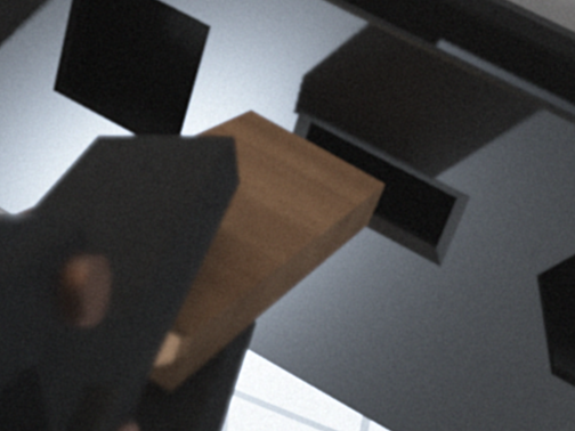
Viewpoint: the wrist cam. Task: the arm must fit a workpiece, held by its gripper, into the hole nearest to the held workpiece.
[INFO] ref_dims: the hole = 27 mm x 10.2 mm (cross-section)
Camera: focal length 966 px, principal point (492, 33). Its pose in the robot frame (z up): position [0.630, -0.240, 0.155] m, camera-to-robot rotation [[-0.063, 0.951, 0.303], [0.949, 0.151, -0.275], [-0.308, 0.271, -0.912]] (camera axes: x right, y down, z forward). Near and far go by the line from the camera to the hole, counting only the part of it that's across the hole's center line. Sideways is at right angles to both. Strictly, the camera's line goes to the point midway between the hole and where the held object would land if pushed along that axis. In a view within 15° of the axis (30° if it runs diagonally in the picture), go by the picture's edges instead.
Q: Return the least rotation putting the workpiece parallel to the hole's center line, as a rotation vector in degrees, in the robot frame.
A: [1, 7, 0]

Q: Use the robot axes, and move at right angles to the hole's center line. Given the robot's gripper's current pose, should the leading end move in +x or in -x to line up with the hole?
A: +x

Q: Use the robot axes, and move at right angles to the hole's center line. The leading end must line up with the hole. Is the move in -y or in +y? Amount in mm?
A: +y, 7.1 mm

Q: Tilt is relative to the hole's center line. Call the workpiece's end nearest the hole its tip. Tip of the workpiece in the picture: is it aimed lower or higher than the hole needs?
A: lower

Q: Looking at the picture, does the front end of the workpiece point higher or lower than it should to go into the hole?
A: lower

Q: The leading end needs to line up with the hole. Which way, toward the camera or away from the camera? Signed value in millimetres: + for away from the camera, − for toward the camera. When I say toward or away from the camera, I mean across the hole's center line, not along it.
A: -0.8

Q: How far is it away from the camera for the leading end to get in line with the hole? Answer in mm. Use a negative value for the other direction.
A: -0.8

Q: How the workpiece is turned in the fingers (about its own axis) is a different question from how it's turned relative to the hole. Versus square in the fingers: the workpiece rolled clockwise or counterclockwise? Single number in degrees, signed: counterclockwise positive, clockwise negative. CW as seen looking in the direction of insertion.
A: -20

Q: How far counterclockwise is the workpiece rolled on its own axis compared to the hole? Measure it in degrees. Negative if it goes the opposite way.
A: -1

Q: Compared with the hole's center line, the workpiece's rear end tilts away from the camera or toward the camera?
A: Toward

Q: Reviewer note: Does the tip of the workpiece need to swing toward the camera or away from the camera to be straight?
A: The tip needs to swing 5° toward the camera.

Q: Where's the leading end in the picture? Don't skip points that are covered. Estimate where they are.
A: (310, 165)

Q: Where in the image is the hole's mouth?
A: (370, 187)

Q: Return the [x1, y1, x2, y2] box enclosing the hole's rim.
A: [290, 124, 454, 251]

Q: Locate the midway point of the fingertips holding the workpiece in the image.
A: (179, 235)

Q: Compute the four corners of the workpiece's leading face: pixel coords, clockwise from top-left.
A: (255, 114), (380, 184), (366, 217), (243, 147)

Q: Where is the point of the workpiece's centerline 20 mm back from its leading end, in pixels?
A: (241, 208)

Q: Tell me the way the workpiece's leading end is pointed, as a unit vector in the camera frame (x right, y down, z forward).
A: [0.29, -0.16, 0.94]

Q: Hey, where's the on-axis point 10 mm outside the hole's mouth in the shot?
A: (342, 215)

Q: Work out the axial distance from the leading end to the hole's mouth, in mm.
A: 6.7 mm

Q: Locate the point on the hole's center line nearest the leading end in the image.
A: (352, 205)

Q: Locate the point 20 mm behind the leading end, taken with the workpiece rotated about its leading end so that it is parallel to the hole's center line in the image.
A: (240, 223)

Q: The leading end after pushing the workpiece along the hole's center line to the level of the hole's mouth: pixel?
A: (330, 149)
